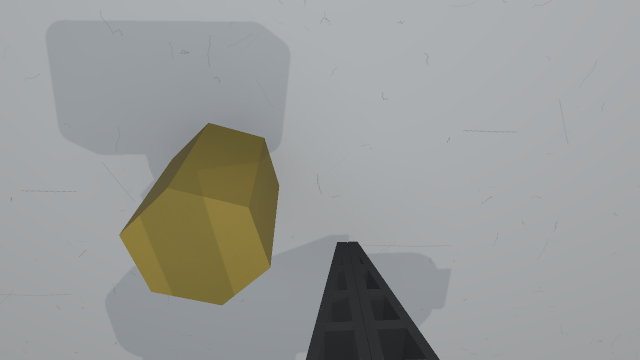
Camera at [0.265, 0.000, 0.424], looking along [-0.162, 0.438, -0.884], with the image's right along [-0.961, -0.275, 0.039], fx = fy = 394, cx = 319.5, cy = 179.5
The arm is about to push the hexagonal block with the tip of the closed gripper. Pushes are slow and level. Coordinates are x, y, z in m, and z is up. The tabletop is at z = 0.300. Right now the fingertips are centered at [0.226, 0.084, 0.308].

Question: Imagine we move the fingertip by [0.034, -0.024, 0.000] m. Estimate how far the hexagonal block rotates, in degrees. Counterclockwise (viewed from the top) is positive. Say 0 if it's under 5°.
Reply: 40
